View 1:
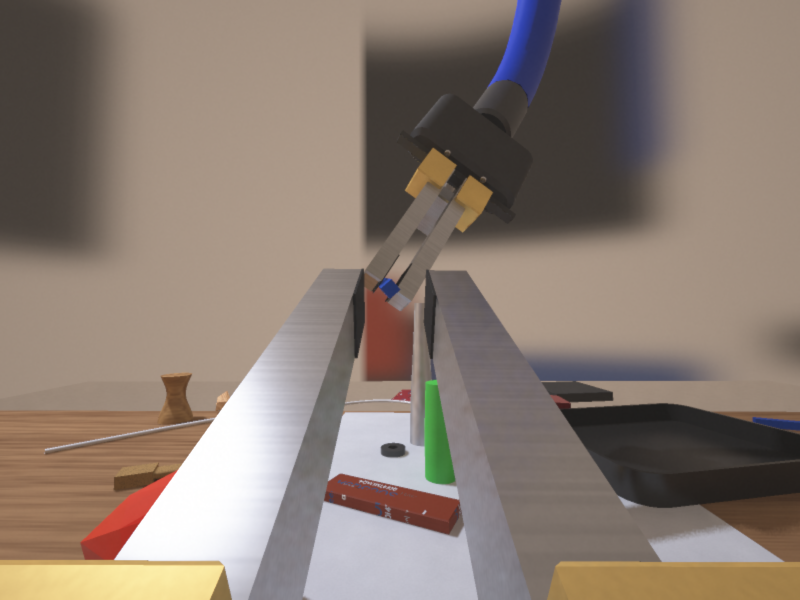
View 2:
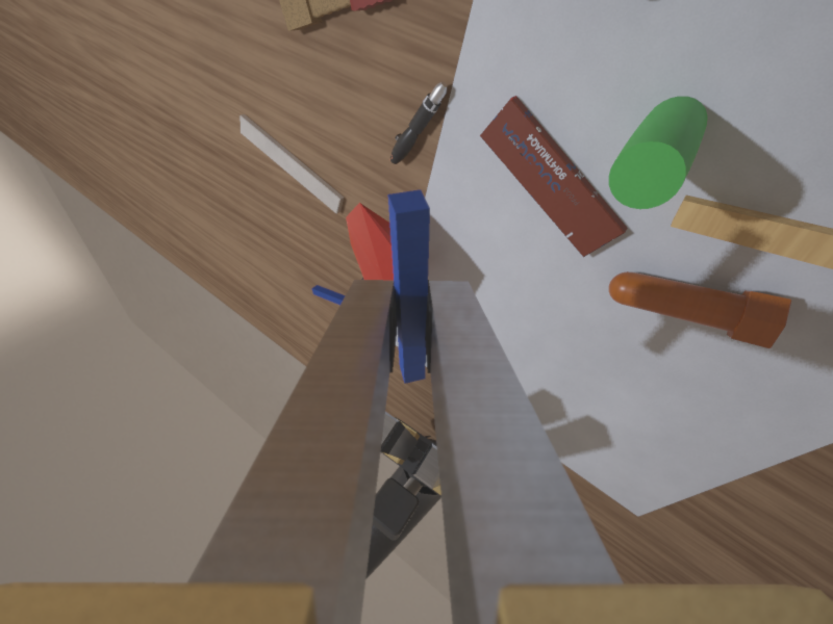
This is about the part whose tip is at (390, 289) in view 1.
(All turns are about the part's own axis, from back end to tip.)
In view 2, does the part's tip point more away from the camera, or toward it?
Away

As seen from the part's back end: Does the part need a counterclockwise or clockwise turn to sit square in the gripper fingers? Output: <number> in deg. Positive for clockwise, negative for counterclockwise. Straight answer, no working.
+15
